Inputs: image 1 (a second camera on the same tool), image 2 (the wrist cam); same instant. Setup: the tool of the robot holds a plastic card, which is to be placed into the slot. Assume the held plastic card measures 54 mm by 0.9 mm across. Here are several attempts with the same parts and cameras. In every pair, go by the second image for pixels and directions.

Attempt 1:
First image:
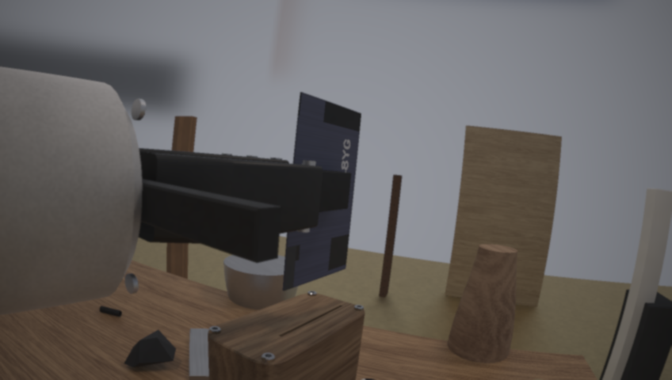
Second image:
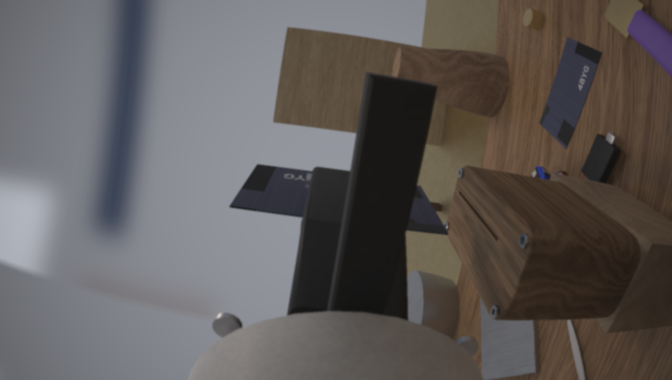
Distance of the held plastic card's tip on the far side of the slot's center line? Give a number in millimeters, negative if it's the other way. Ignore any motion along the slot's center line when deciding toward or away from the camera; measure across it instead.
0.0

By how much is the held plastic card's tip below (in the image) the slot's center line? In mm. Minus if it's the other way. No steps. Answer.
0.0

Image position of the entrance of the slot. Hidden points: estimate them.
(476, 212)

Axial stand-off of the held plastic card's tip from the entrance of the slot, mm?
22.3 mm

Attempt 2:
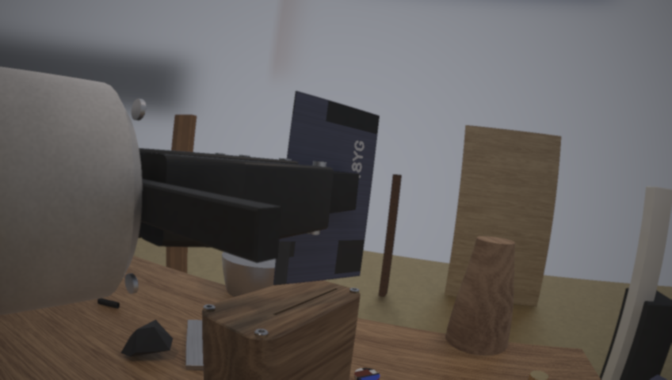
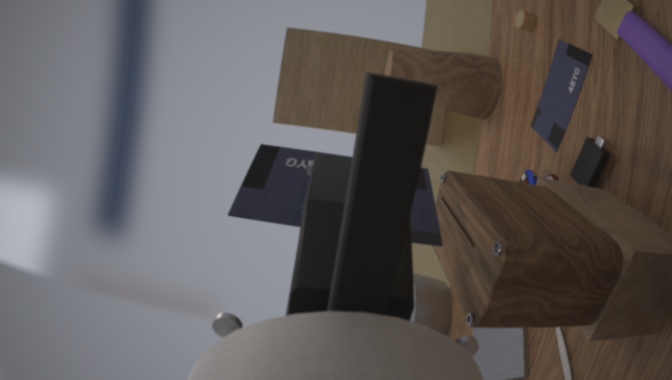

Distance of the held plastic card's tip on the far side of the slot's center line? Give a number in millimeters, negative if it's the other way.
-4.8

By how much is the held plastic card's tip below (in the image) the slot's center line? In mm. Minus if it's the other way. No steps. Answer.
-5.9

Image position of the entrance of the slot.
(456, 218)

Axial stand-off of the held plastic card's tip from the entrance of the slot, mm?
13.2 mm

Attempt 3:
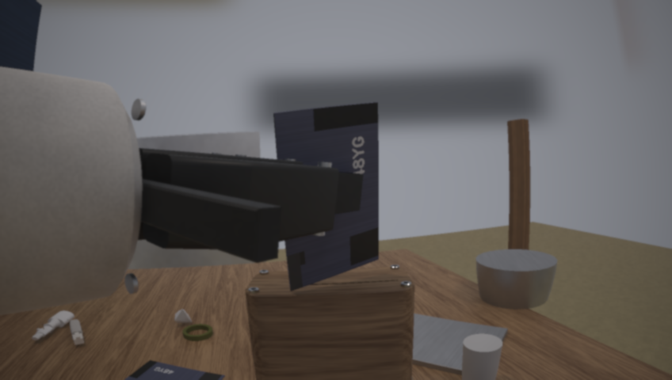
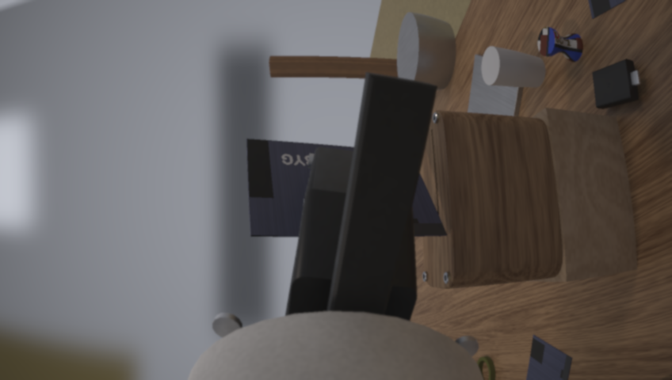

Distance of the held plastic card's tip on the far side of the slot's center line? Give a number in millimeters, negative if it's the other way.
-1.0

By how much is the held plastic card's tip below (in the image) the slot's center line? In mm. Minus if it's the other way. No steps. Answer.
4.5

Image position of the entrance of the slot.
(436, 181)

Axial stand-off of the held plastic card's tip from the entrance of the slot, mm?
4.9 mm

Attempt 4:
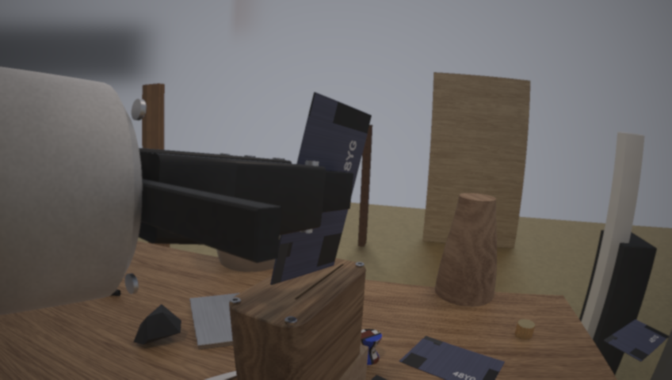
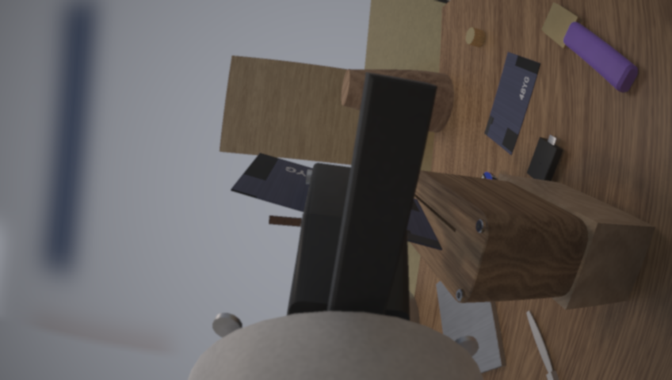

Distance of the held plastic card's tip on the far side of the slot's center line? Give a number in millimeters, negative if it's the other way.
-17.9

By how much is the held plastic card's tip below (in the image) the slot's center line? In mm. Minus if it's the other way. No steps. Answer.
5.4

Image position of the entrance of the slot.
(433, 210)

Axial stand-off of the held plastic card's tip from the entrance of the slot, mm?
10.6 mm

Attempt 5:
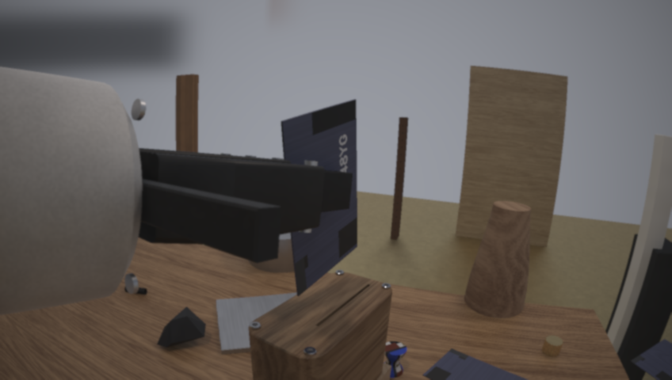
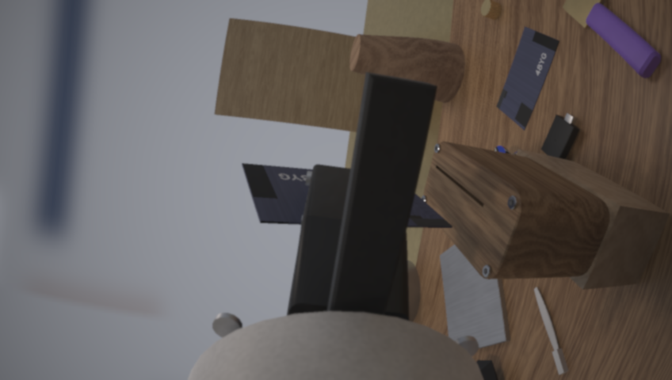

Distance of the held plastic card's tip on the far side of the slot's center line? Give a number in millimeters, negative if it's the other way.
3.7

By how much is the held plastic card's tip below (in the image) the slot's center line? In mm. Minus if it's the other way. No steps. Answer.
10.3

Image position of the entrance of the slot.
(457, 183)

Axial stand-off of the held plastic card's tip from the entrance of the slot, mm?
17.1 mm
